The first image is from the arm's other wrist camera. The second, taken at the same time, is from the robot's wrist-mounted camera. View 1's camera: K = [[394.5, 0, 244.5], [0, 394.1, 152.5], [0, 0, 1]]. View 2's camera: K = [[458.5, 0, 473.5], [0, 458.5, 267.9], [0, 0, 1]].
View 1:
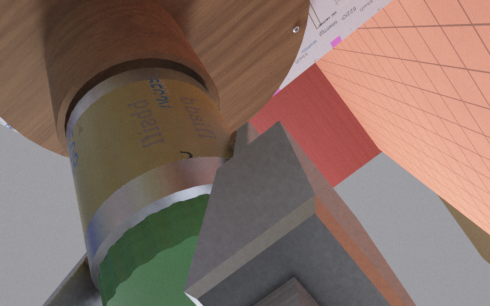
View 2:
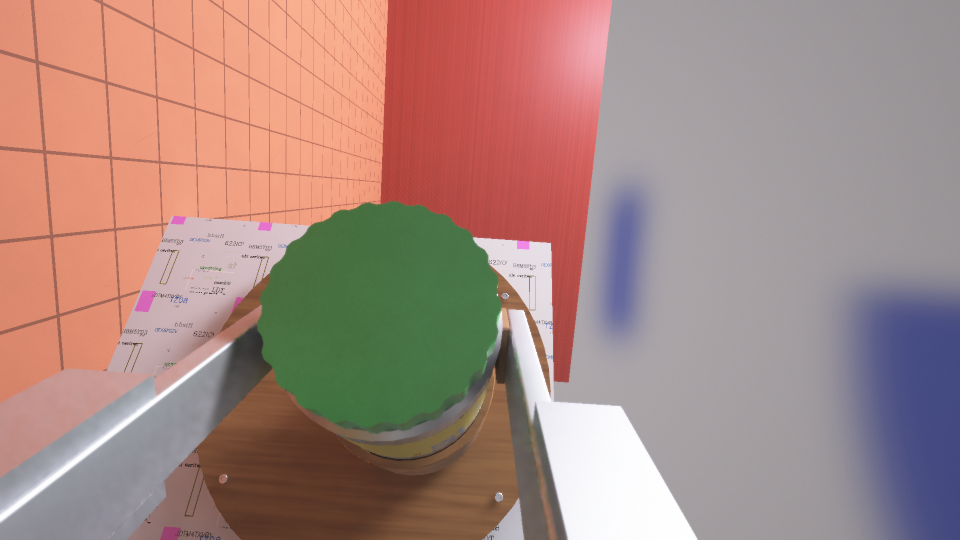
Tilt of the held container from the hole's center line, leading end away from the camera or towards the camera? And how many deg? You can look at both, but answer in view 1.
0 degrees

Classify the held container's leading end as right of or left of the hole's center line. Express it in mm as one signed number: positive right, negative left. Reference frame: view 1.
-0.8

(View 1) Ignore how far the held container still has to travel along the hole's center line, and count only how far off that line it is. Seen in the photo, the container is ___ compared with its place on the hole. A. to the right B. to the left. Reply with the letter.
B
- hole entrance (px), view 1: x=144, y=123
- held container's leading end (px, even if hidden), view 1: x=144, y=128
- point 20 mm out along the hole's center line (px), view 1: x=156, y=153
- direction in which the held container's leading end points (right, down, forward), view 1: [-0.40, -0.67, 0.63]
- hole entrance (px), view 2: x=408, y=375
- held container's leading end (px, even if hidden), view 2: x=409, y=374
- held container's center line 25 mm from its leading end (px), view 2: x=402, y=357
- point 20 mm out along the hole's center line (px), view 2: x=403, y=362
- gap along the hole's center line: 3.5 mm
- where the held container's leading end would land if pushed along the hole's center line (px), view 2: x=409, y=376
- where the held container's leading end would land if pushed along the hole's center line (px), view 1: x=142, y=123
